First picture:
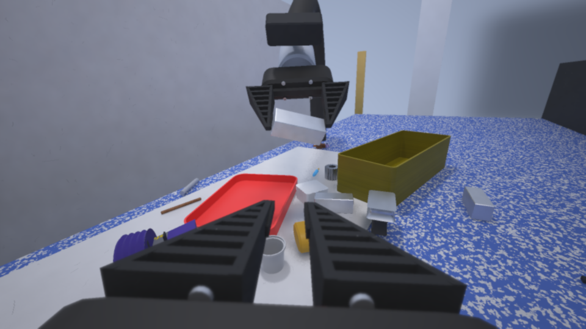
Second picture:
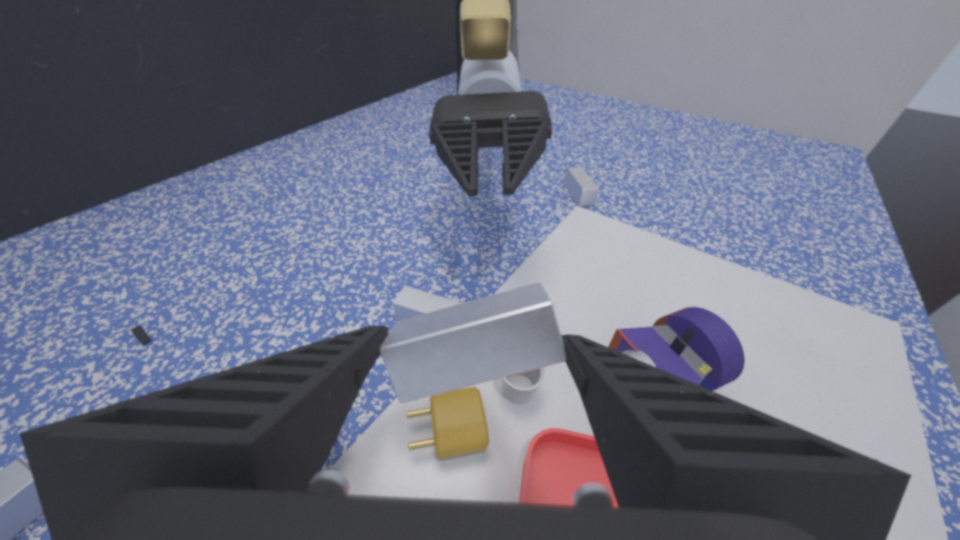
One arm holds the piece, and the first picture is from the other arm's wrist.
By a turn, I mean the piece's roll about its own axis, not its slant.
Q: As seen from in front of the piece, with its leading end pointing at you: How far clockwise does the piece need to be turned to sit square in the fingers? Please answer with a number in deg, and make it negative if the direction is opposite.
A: -19

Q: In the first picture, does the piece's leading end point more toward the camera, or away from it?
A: Toward

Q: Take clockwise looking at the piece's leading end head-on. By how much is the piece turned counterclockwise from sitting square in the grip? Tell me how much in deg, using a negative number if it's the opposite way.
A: -19

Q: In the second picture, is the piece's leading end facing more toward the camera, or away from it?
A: Away

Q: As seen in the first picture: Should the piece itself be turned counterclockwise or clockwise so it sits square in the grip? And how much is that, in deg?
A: 19 degrees counterclockwise
